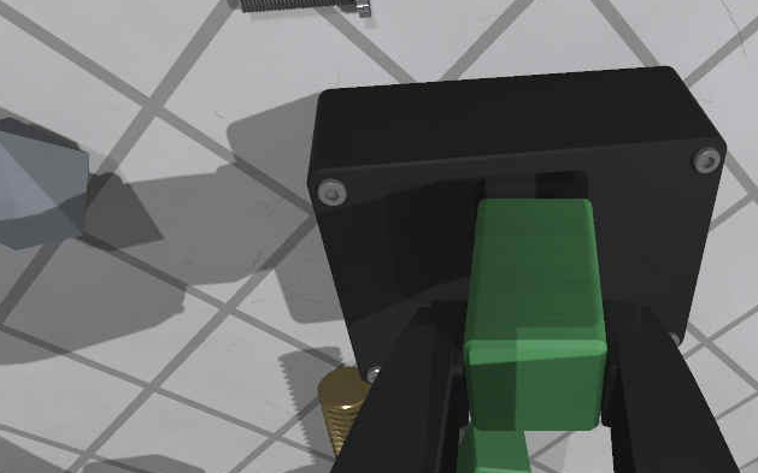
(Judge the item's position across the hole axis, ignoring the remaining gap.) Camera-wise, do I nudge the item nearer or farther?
farther
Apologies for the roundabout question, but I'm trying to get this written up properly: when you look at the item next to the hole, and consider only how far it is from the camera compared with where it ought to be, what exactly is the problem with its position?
It's too close to the camera
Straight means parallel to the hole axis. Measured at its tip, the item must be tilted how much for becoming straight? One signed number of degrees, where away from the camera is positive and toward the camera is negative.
-3°
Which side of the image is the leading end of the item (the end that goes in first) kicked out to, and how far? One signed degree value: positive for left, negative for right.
-9°
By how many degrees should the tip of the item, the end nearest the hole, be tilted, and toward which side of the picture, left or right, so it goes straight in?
9° to the left
